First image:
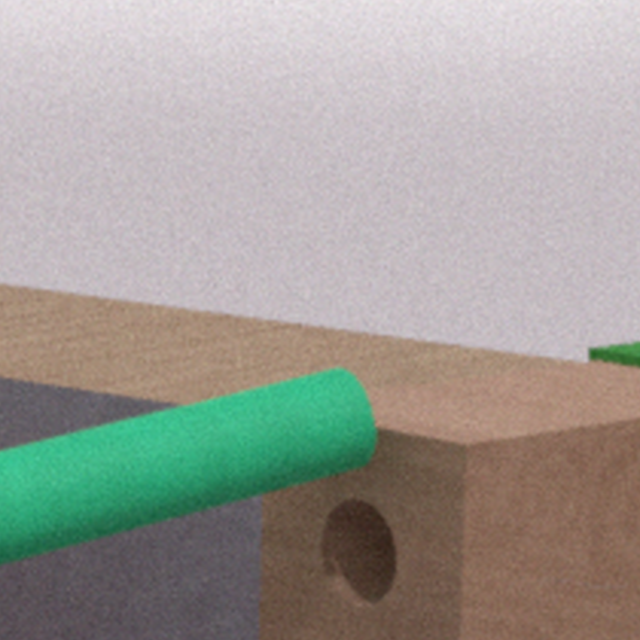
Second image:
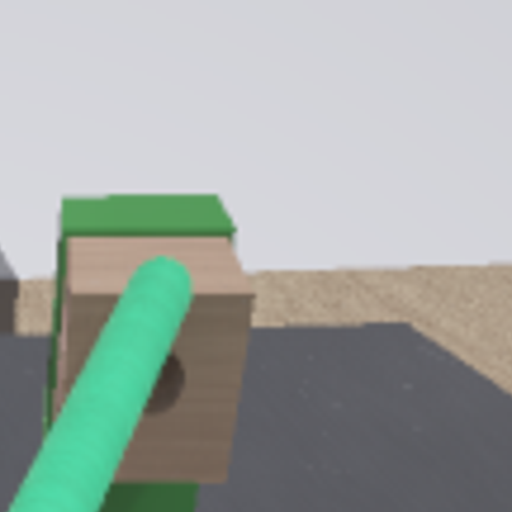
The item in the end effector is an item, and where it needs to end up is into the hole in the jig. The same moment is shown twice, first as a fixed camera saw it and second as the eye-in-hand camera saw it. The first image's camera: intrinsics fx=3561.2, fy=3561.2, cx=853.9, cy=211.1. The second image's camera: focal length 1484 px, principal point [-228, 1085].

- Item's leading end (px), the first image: [348, 417]
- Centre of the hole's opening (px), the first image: [358, 553]
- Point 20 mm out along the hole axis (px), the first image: [148, 591]
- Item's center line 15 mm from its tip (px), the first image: [167, 464]
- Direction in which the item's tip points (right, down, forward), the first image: [0.77, -0.19, 0.61]
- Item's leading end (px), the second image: [159, 291]
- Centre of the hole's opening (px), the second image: [150, 382]
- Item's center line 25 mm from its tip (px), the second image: [117, 379]
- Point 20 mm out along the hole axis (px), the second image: [159, 428]
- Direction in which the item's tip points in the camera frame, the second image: [0.34, -0.71, 0.62]
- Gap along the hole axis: 1 mm
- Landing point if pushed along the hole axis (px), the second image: [159, 289]
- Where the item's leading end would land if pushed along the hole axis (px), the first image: [359, 416]

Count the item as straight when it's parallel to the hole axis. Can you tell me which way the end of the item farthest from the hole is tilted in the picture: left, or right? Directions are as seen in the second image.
Left

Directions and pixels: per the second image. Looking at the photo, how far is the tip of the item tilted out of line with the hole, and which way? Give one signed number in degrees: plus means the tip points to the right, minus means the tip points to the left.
12°

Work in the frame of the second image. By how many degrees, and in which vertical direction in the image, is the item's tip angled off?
9° up

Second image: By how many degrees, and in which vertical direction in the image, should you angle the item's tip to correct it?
9° down

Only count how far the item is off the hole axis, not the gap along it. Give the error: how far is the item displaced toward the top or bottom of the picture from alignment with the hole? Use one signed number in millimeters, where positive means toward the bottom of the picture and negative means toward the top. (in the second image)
-10 mm

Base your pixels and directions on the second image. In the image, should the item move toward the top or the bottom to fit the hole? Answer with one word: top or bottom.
bottom
